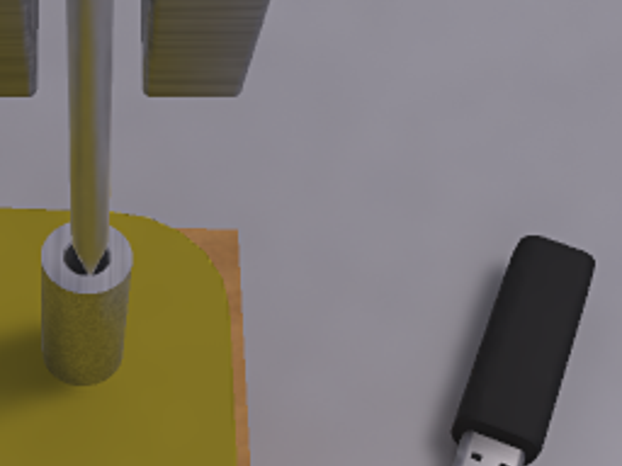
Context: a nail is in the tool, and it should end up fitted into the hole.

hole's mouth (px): (86, 256)
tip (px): (90, 273)
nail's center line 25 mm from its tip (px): (89, 45)
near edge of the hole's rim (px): (86, 274)
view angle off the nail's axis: 36 degrees
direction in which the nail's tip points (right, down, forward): [0.00, 0.51, 0.86]
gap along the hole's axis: 1.4 mm
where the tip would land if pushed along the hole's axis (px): (89, 283)
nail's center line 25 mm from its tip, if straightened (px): (101, 46)
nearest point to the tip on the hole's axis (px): (87, 246)
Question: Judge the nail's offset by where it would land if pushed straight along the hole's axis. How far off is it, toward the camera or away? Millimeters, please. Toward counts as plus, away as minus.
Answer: +2.8 mm
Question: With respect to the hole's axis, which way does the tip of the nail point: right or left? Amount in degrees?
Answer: right, 2 degrees
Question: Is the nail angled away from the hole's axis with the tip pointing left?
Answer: no
